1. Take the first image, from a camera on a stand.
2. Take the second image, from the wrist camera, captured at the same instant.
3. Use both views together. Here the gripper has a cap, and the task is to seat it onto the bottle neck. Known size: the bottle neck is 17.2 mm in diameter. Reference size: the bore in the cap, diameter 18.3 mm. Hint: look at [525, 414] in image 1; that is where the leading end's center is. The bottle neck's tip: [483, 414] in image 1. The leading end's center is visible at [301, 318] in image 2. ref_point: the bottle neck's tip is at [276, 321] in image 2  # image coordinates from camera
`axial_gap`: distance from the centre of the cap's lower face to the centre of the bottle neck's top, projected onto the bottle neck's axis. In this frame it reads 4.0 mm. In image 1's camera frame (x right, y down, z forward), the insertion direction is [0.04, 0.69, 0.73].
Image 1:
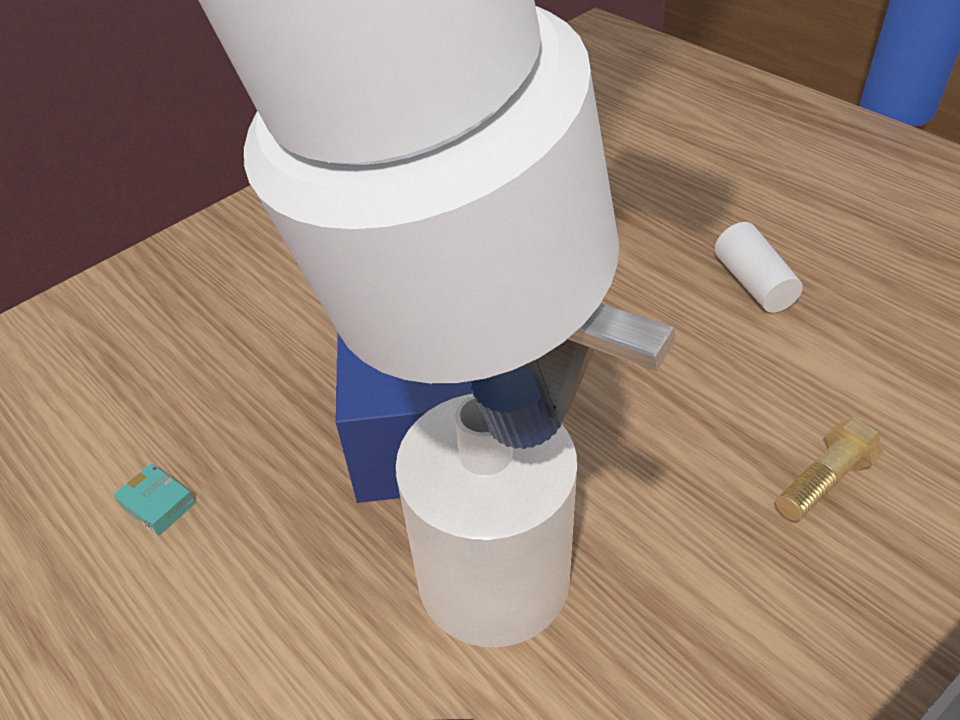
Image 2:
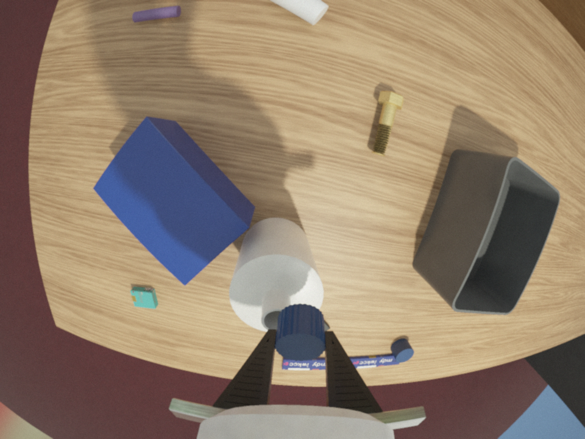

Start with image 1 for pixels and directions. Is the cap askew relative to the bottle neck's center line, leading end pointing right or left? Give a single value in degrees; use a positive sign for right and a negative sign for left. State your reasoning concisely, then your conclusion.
Leading end at [525, 414]
10 mm back along its center line: [518, 395]
If it were straight, that would be at [525, 392]
The difference has a component of 6.9 px left
At about 3.47 px/mm, that's 6.9 / 3.47 = 2.0 mm
Its tail end leans asin(2.0 / 10) = 12° that way, so its leading end points right
Answer: 12
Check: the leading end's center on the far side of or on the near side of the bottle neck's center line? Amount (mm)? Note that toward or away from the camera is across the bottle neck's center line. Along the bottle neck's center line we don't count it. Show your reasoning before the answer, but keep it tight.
Image 1: leading end at [525, 414], bottle neck at [483, 414]
Image 2: leading end at [301, 318], bottle neck at [276, 321]
Let g be the gap along the axis, d the offset away from image 1's camera, and s the offset to the right in image 1
s ≈ 12.7 mm
In image 1 it looks -0.9 mm out along the axis: 0.64 g + 0.77 d - 0.03 s = -0.9
In image 2 it looks -0.8 mm out along the axis: 0.63 g - 0.62 d - 0.46 s = -0.8
Solving: g = 4.0 mm, d = -4.0 mm
Answer: 4.0 mm to the near side
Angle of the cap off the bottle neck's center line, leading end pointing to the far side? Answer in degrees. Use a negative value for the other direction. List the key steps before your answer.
If it were straight, the cap would be seen about 40° from end-on
It's seen about 36° from end-on
Its tail end leans 40 - 36 = 4° to the near side, so its leading end points to the far side
Answer: 4
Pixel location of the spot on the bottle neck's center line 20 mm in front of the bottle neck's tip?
[480, 369]
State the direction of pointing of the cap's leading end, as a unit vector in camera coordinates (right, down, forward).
[0.24, 0.60, 0.76]
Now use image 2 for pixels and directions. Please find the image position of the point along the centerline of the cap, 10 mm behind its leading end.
[300, 333]
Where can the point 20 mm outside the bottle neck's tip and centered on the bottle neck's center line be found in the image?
[277, 346]
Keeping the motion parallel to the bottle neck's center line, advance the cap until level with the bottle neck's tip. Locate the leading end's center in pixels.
[300, 314]
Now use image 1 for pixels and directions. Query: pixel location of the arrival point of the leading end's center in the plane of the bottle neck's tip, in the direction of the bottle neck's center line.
[525, 423]
